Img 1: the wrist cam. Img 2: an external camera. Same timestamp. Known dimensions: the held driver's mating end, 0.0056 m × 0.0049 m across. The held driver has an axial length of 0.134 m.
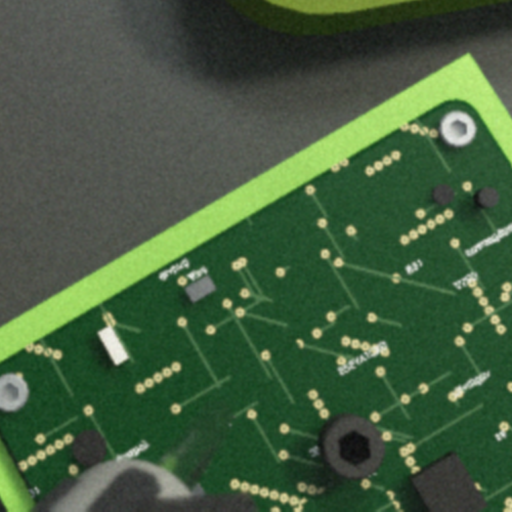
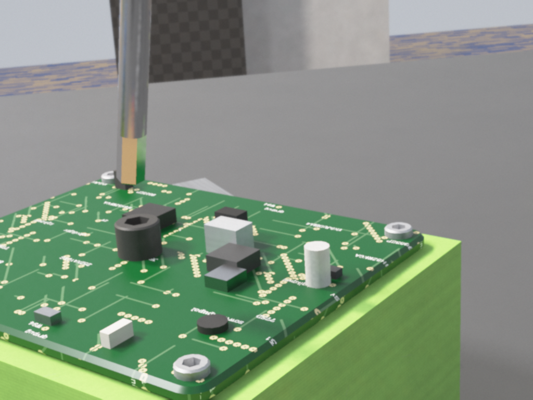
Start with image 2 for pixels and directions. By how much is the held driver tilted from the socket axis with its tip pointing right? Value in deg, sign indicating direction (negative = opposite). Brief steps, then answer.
Tip at [130, 180]
30 mm back along its center line: [134, 31]
If it were straight, that would be at [113, 26]
The difference has a component of 20.5 px right
At about 5.5 px/mm, that's 20.5 / 5.5 = 3.7 mm
Its back end leans asin(3.7 / 30) = 7° that way, so its tip points left
=> -7
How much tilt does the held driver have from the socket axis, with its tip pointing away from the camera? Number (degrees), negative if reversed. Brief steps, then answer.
If it were straight, the held driver would be seen about 73° from end-on
It's seen about 64° from end-on
Its back end leans 73 - 64 = 9° towards the camera, so its tip points away from the camera
=> 9
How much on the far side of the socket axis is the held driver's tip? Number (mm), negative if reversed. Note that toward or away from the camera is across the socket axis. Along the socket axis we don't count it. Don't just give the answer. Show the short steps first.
Tip at [130, 180], socket at [136, 220]
Gap along the axis ≈ 17.2 mm
Pushed straight in, it lands at [139, 261]
Its miss has a component of 40.3 px towards the camera
Scale that way ≈ 1.65 px/mm
Offset = 40.3 / 1.65 = 24.4 mm
=> -24.4
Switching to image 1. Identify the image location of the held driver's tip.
[218, 416]
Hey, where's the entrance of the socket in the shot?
[354, 448]
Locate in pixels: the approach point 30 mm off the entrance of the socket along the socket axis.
[386, 470]
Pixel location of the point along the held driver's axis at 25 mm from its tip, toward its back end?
[196, 446]
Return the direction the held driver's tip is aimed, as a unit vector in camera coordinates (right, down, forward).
[0.23, 0.10, 0.97]
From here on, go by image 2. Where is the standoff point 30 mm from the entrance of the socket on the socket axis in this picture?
[122, 90]
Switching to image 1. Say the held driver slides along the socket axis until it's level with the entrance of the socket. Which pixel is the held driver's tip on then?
[211, 407]
